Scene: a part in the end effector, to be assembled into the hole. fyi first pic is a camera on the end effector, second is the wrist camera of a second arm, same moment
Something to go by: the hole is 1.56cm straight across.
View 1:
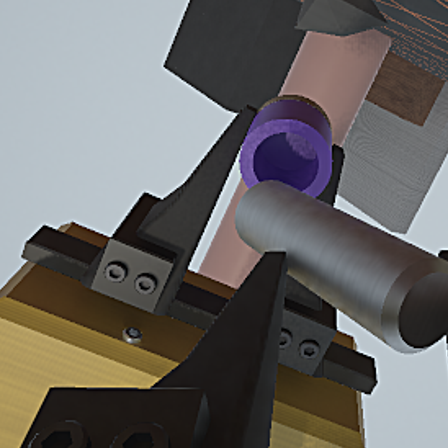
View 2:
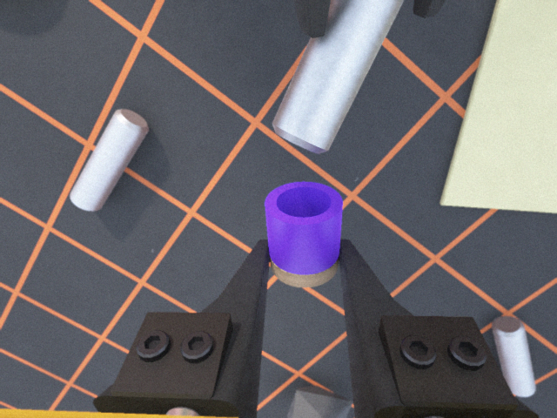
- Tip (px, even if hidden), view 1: (264, 212)
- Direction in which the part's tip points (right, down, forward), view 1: [-0.52, -0.25, 0.82]
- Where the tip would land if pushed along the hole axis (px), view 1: (272, 178)
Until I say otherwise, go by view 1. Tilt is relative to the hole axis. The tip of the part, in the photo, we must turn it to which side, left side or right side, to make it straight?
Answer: right
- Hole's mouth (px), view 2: (303, 201)
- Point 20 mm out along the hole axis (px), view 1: (279, 197)
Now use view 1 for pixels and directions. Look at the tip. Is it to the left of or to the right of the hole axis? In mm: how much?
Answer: 2.4 mm left
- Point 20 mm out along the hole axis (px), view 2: (303, 134)
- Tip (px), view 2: (297, 143)
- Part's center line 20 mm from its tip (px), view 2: (336, 61)
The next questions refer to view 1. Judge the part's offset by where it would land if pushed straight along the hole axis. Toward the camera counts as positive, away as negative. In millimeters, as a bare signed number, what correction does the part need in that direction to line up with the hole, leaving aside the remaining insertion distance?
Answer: 4.3
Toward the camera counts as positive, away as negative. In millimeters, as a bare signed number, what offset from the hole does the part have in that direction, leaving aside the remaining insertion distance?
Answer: -4.3
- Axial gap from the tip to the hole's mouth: 19.8 mm
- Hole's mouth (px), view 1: (285, 164)
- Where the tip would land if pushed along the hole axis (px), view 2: (298, 210)
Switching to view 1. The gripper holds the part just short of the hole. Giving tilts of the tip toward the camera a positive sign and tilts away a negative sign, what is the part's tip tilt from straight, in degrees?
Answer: -14°
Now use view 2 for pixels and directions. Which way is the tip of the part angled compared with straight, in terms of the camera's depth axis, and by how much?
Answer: Toward the camera, 20°
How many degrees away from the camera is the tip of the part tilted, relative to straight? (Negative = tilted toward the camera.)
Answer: -20°
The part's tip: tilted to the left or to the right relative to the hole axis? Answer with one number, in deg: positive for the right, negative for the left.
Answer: -27
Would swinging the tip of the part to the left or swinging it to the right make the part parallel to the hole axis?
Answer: Right
